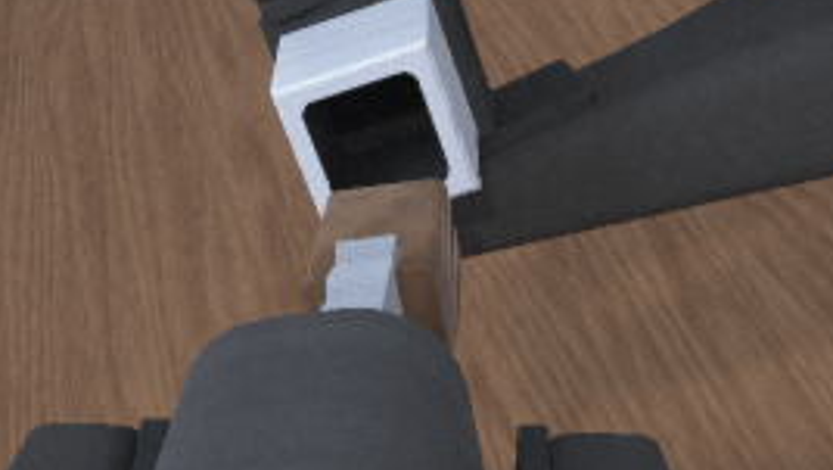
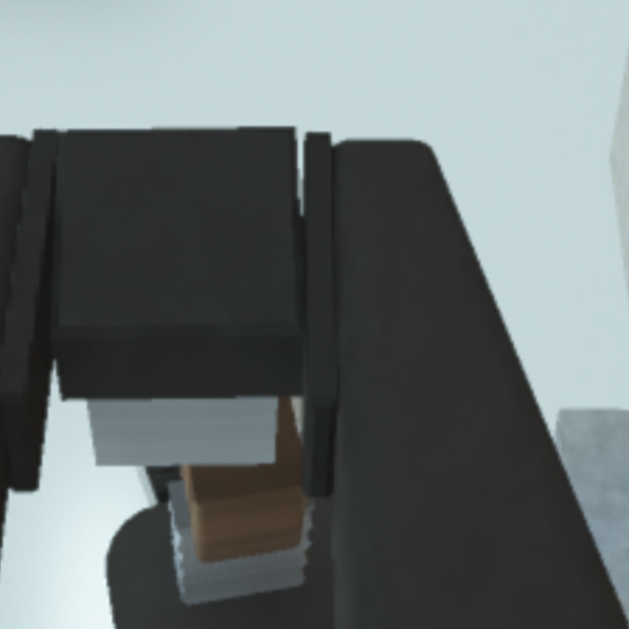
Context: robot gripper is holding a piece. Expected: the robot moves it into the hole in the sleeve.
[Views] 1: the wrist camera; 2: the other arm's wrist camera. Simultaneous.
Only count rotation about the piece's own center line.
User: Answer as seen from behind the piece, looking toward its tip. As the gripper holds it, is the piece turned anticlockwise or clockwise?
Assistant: anticlockwise

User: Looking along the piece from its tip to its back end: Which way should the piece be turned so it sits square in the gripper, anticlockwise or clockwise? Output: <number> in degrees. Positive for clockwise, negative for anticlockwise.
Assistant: -11

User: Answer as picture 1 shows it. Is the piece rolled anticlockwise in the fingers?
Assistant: yes
